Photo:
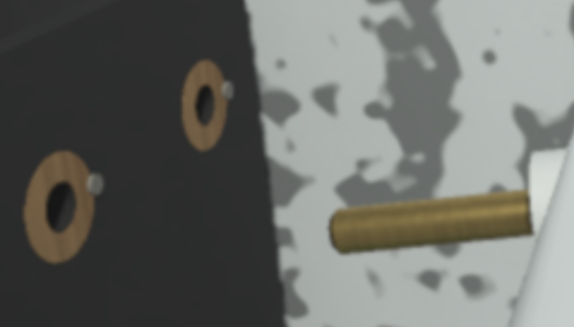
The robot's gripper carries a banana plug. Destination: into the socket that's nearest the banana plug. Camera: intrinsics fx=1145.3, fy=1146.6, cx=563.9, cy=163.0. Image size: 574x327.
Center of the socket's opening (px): (61, 207)
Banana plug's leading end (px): (333, 232)
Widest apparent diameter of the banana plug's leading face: 32 px
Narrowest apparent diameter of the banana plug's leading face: 10 px
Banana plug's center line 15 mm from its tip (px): (505, 215)
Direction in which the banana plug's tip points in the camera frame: [-0.99, 0.11, 0.11]
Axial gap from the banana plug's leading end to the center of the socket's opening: 25.8 mm
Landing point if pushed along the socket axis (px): (61, 212)
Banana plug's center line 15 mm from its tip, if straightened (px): (503, 245)
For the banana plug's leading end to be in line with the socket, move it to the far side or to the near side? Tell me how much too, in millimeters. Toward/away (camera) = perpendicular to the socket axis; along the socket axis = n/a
Near side, 0.2 mm
